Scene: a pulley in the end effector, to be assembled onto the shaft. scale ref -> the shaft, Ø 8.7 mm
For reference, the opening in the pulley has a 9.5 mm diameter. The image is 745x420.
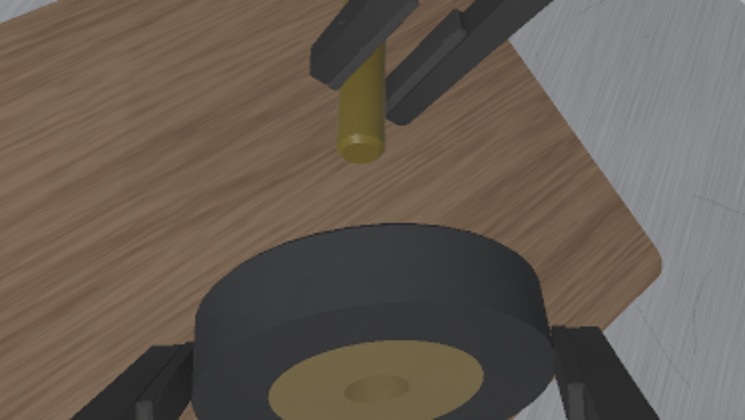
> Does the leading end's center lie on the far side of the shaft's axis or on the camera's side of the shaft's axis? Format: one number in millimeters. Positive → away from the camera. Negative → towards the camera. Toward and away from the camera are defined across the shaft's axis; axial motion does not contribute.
-3

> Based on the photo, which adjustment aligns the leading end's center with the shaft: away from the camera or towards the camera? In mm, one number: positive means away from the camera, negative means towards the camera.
3

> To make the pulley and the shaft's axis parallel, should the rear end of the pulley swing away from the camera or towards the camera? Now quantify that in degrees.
1° away

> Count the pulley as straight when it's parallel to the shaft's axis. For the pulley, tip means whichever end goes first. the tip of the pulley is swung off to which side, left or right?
left

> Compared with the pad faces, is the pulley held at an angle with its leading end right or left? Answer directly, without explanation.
Left

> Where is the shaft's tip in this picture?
(360, 153)

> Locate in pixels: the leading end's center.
(370, 312)

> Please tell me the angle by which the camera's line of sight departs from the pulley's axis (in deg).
64

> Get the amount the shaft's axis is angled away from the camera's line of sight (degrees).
57

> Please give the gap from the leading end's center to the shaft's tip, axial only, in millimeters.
30

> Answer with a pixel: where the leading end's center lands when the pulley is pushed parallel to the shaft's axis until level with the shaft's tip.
(373, 143)
